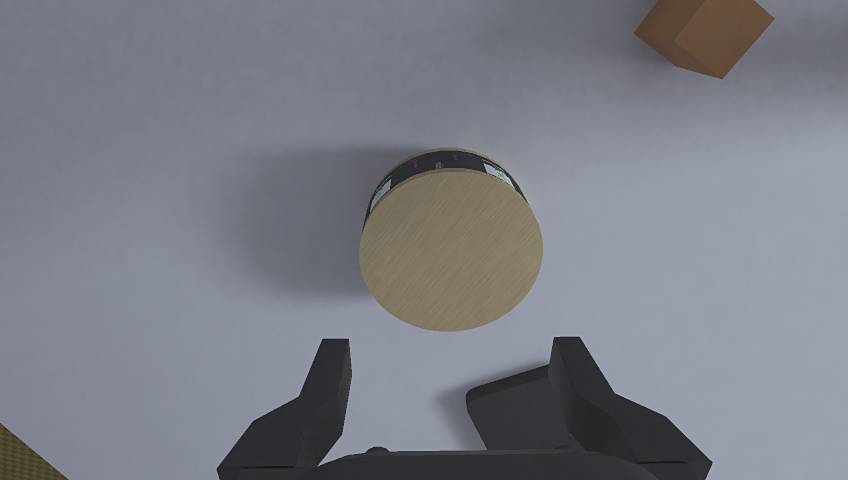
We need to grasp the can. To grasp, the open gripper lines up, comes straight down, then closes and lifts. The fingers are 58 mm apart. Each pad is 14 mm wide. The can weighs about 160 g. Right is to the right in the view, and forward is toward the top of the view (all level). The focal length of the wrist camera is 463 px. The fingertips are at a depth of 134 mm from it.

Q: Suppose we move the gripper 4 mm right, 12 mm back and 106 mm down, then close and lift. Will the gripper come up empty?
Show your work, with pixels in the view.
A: Open fingertips: (386, 229) and (501, 228)
Their height above the table: 11 mm
Way in: a finger hits the can at (508, 264).
Answer: Yes.
